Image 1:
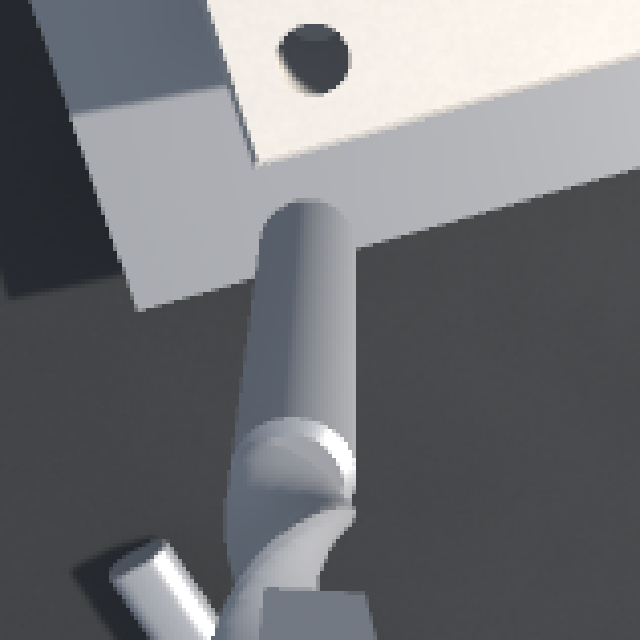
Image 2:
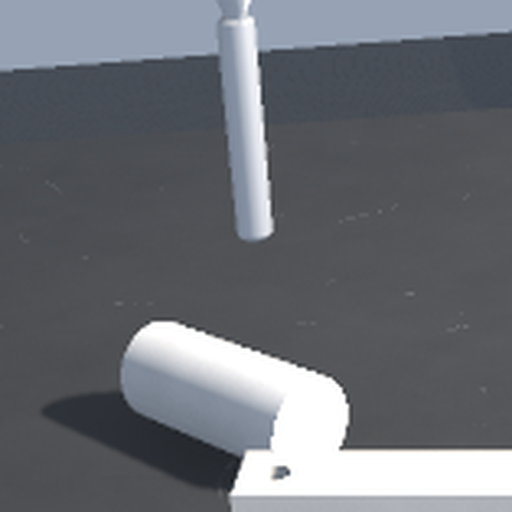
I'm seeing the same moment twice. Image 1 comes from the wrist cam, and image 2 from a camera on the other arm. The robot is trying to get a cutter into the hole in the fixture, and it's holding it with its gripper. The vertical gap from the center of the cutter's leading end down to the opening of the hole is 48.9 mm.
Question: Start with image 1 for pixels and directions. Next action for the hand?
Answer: It's lined up and straight, so guide it straight in.
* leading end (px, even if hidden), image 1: (308, 242)
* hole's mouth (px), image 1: (313, 59)
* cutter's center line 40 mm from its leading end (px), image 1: (290, 514)
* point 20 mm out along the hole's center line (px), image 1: (311, 121)
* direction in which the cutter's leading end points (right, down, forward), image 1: [0.02, -0.22, 0.97]
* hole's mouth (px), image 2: (275, 472)
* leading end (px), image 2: (255, 236)
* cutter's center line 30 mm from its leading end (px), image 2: (238, 59)
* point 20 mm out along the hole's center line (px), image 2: (267, 382)
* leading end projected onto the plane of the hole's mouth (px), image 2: (275, 472)
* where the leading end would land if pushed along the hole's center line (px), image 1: (314, 59)
